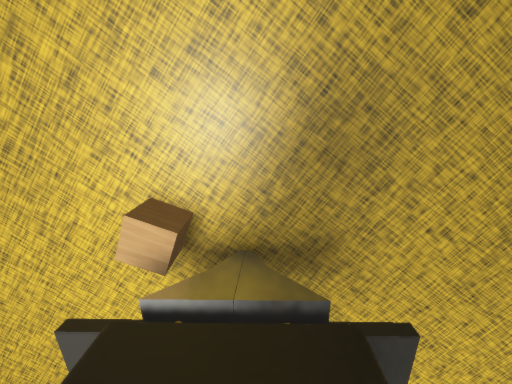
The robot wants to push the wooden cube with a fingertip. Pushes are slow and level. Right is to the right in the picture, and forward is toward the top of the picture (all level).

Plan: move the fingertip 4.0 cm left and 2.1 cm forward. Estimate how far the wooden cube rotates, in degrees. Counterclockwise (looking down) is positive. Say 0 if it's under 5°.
21

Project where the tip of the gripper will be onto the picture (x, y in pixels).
[173, 226]
